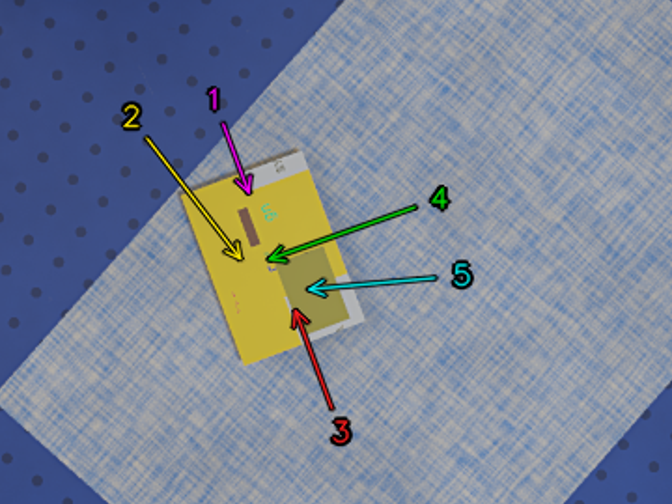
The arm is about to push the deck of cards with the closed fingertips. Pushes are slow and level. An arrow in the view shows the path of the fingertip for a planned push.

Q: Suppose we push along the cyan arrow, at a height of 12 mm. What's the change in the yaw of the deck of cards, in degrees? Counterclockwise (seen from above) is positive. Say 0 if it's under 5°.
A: -30
